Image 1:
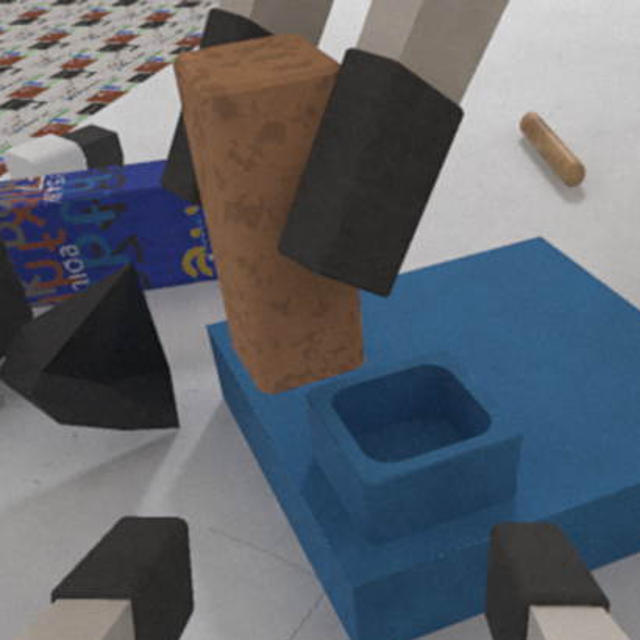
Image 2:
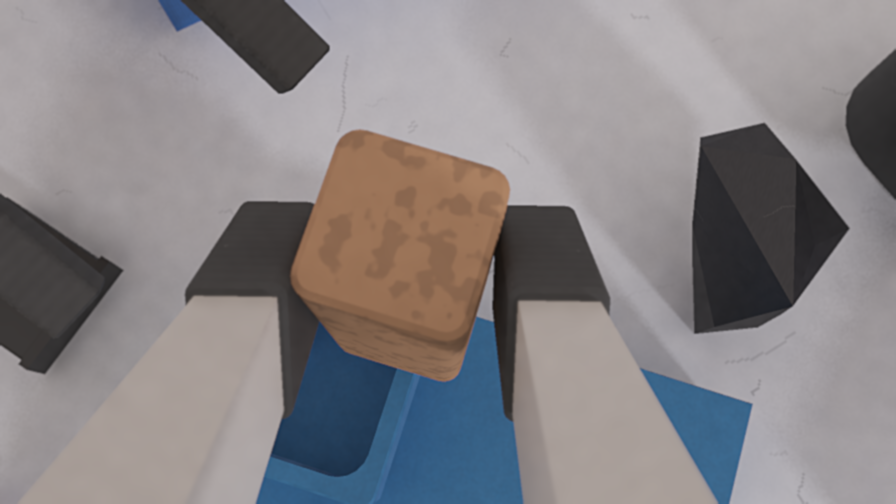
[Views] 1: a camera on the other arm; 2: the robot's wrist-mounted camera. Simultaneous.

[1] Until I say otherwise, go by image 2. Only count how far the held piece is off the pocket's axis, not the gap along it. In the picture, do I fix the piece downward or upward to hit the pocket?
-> Fix it downward in the picture.
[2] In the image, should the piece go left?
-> Yes
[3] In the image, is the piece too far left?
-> No
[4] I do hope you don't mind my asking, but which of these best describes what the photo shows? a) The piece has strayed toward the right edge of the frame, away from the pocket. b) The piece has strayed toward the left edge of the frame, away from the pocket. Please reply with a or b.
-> a
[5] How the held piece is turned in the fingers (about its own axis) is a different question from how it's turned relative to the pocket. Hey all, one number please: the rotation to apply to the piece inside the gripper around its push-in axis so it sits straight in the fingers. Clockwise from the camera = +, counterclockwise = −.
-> -16°
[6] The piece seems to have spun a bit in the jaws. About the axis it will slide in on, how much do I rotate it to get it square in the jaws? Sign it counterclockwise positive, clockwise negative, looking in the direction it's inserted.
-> 16°
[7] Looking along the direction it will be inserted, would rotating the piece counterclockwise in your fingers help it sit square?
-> Yes
